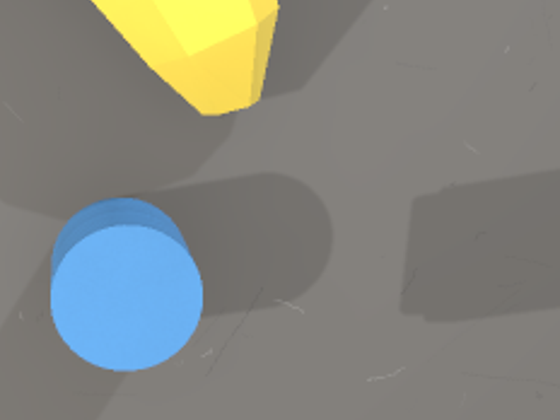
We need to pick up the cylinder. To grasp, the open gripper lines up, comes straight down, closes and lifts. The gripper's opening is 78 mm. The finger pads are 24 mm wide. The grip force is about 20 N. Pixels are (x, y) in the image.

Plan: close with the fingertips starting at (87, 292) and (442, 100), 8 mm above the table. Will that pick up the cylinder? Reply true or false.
false
